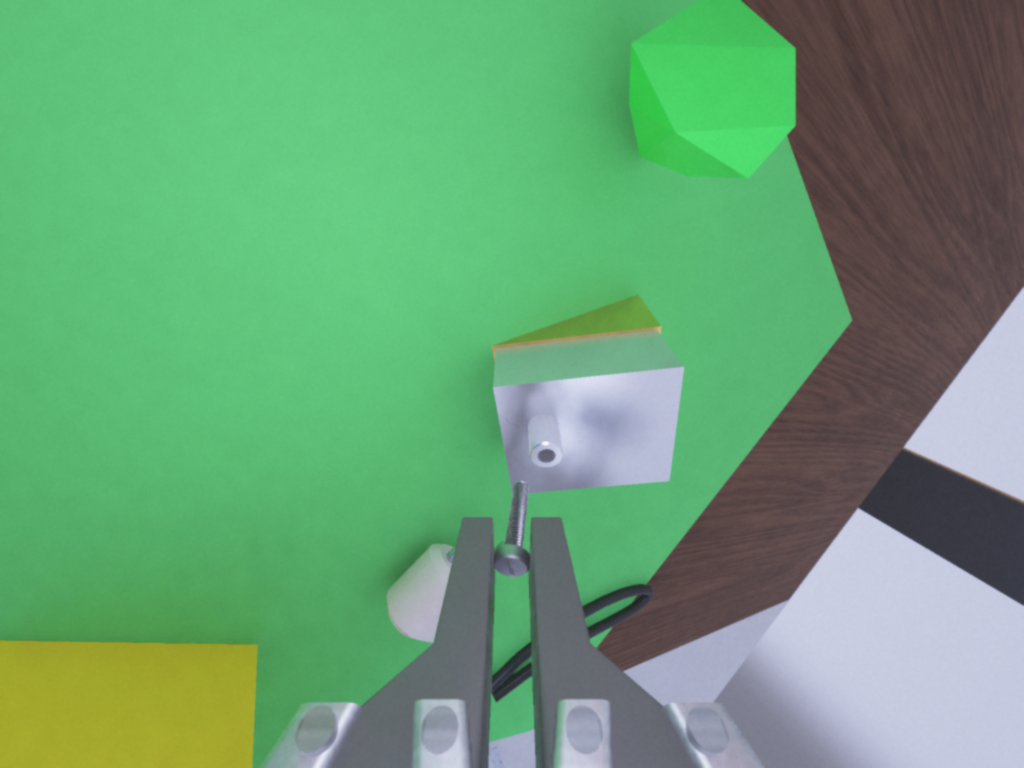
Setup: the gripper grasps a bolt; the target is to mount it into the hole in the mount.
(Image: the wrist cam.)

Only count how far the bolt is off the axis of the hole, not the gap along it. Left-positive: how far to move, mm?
-7.1 mm
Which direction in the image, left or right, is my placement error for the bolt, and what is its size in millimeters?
Left, 7.1 mm
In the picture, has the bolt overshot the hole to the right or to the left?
It has overshot to the left.
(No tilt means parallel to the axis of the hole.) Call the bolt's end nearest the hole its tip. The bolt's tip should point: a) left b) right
a
